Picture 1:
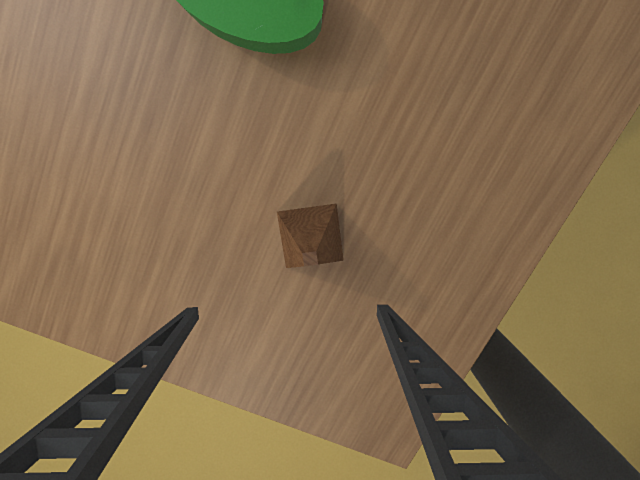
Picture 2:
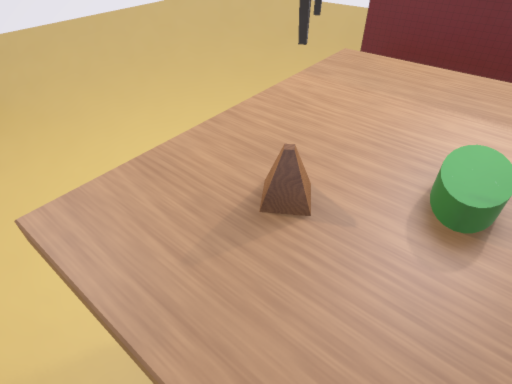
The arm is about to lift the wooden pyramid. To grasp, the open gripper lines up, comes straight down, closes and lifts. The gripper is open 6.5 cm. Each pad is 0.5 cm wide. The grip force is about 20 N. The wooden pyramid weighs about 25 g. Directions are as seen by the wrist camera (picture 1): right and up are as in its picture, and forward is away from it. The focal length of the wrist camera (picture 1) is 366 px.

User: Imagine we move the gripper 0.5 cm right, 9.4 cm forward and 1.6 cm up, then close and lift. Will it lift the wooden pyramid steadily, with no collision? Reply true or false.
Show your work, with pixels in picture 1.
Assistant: Open fingertips: (256, 256) and (361, 255)
Their height above the table: 4.3 cm
Way in: clear.
The fingers overlap it by 1.0 cm from their tips.
Width at the pads: 1.5 cm
Once gripped, the pads press on it about 20° from head-on.
Weight: about 25 g
Center of mass: (310, 242), 0.1 cm horizontally from the middle of where it's gripped
The pads can hold that.
Answer: true

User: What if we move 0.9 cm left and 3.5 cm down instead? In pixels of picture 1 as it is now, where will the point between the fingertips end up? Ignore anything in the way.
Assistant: (263, 406)

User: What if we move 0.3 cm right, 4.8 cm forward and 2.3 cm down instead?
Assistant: (303, 338)

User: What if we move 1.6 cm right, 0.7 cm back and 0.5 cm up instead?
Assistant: (332, 301)

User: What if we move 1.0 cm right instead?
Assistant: (314, 311)
